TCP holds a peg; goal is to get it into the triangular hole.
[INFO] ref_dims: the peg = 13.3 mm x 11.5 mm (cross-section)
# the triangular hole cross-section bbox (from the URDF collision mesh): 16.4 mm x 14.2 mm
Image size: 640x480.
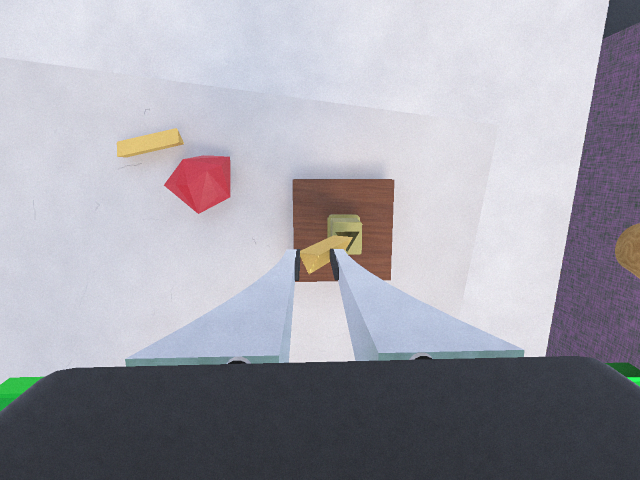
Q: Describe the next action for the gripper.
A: Swing the peg's tail end 29.2 deg right and 2.1 deg up in the image, pivoting on its tip. Shift the peg 4 mm right. Then push it straight in.
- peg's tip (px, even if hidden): (343, 241)
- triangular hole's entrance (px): (347, 238)
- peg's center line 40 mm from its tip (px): (314, 257)
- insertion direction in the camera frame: [-0.04, -0.19, 0.98]
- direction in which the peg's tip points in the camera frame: [0.45, -0.21, 0.87]
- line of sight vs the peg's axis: 26.5 deg
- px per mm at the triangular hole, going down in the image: 1.5
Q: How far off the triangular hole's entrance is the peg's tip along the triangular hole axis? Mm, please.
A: Can't tell exactly from nearly end-on: probably 6 to 30 mm. A side view would help.
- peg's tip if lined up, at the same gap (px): (349, 241)
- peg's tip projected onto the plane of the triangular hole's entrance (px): (341, 239)
